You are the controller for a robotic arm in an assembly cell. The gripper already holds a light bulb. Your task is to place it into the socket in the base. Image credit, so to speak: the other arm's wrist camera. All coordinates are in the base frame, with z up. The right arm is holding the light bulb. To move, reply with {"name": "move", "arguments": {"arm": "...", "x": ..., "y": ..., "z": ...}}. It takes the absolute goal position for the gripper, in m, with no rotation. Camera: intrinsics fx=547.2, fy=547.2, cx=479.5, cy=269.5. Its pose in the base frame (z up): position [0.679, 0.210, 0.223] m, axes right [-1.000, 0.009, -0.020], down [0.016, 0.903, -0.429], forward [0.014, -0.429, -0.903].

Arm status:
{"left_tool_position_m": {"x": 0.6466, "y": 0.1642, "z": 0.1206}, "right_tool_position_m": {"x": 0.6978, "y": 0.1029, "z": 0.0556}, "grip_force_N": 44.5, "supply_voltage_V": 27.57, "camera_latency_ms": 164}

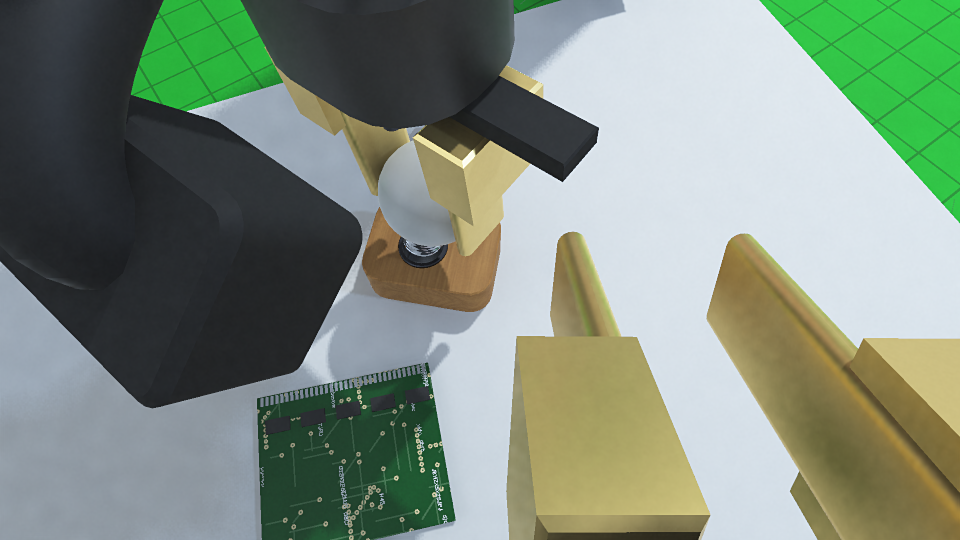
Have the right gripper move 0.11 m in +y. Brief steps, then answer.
Now at {"x": 0.6978, "y": 0.1029, "z": 0.0556}
Move by {"x": 0.0000, "y": 0.1100, "z": 0.0000}
x: 0.6978 + 0.0000 = 0.6978
y: 0.1029 + 0.1100 = 0.2129
z: 0.0556 + 0.0000 = 0.0556
Answer: {"name": "move", "arguments": {"arm": "right", "x": 0.6978, "y": 0.2129, "z": 0.0556}}

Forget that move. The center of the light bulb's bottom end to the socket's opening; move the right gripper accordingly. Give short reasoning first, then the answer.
Now at {"x": 0.6978, "y": 0.1029, "z": 0.0556}
Move by {"x": 0.0002, "y": 0.0009, "z": -0.0029}
x: 0.6978 + 0.0002 = 0.6980
y: 0.1029 + 0.0009 = 0.1038
z: 0.0556 - 0.0029 = 0.0527
Answer: {"name": "move", "arguments": {"arm": "right", "x": 0.6980, "y": 0.1038, "z": 0.0527}}
